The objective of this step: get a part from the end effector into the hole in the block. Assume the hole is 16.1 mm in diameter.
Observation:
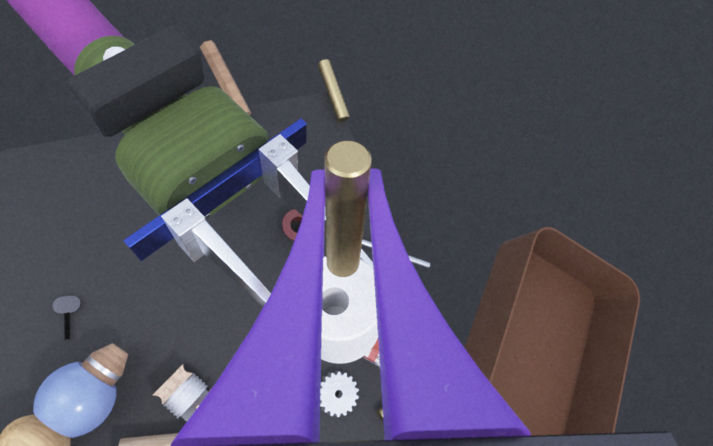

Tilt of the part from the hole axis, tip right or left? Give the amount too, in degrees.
Left, 2°
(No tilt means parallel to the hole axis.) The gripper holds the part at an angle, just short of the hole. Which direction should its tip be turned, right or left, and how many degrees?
Right, 2 degrees
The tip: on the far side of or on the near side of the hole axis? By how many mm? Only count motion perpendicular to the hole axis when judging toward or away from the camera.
Far side, 4 mm
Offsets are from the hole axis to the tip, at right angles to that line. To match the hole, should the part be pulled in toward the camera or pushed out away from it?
Pulled in
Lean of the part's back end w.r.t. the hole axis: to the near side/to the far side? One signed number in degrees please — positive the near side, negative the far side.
-1
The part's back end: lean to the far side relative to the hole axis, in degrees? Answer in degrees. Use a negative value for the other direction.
1
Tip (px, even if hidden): (342,263)
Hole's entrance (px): (334,301)
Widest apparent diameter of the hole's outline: 30 px
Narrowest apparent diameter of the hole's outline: 28 px
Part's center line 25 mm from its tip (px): (344,236)
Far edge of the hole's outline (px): (333,287)
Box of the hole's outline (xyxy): [319, 287, 349, 315]
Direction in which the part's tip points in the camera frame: [-0.05, 0.52, 0.85]
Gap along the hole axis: 37 mm
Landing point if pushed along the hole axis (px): (343,292)
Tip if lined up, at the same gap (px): (332,272)
